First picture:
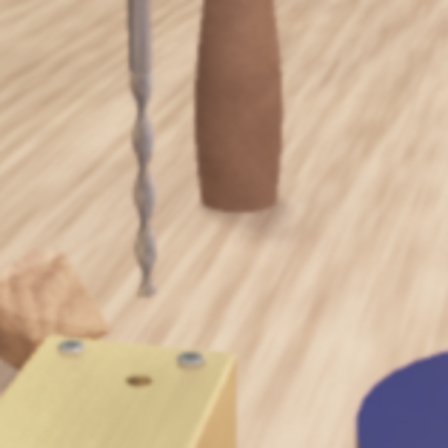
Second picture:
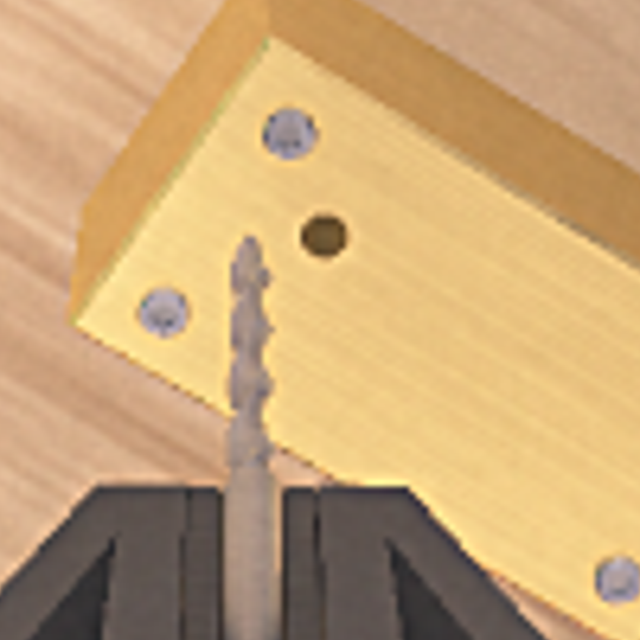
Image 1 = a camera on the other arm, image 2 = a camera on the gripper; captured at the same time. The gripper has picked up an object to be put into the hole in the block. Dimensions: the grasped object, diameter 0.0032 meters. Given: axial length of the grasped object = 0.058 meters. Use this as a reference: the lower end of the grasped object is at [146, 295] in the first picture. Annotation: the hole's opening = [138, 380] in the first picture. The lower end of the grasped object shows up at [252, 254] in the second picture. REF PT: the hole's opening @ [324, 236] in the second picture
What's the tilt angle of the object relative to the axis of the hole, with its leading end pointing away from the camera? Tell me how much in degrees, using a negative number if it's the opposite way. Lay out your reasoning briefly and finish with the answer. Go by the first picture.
Leading end at [146, 295]
30 mm back along its center line: [141, 87]
If it were straight, that would be at [142, 88]
The difference has a component of 0.3 px away from the camera
At about 1.85 px/mm, that's 0.3 / 1.85 = 0.2 mm
Its tail end leans asin(0.2 / 30) = 0° that way
So: 0

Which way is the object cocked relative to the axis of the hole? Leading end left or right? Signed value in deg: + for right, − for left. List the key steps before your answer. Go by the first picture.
Leading end at [146, 295]
30 mm back along its center line: [141, 87]
If it were straight, that would be at [142, 88]
The difference has a component of 0.8 px left
At about 7.54 px/mm, that's 0.8 / 7.54 = 0.1 mm
Its tail end leans asin(0.1 / 30) = 0° that way
So: 0

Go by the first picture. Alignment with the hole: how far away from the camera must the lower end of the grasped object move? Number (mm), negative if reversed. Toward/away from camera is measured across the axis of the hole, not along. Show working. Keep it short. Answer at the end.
The first picture: leading end at [146, 295], hole at [138, 380]
The second picture: leading end at [252, 254], hole at [324, 236]
Let g be the gap along the axis, d the offset away from the first picture's camera, and s the offset to the right in the first picture
s ≈ 1.4 mm
In the first picture it looks 11.9 mm out along the axis: 0.9 g + 0.43 d = 11.9
In the second picture it looks -5.3 mm across the axis (right is positive): -0.92 d + 0.39 s = -5.3
Solving: g = 10.2 mm, d = 6.4 mm
So: -6.4

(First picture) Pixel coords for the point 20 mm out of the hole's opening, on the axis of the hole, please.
[135, 245]

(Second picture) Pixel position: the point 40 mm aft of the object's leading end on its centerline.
[251, 556]

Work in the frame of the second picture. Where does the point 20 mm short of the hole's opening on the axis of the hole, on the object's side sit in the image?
[334, 360]

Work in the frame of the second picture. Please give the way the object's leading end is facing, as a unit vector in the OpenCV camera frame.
[0.02, -0.29, 0.96]

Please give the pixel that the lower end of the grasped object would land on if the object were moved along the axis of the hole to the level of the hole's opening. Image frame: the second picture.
[251, 196]

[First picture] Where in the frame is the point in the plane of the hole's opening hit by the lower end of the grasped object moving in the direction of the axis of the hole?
[148, 361]

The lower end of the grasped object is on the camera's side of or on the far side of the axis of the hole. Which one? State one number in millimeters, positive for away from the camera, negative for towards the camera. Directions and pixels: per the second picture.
-3.5
